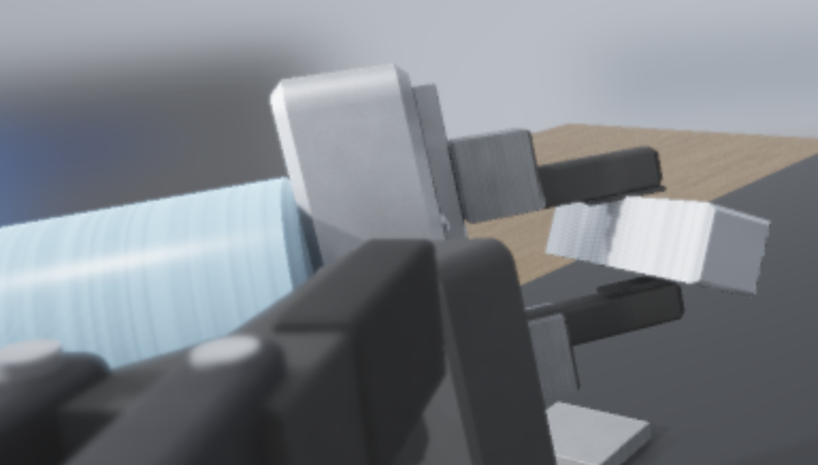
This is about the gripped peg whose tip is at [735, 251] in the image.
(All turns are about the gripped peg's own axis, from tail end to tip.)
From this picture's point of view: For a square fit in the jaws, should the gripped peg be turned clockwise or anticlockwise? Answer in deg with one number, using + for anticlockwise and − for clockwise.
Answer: 26.2
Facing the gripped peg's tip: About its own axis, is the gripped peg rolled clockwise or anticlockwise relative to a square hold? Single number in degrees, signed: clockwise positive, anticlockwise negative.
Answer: 26.2
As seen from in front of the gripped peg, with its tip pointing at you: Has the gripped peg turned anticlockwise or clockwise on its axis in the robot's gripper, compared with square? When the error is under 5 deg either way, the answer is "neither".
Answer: Clockwise
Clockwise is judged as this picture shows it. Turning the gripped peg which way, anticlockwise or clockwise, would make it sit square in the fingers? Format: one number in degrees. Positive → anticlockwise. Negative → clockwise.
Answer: 26.2
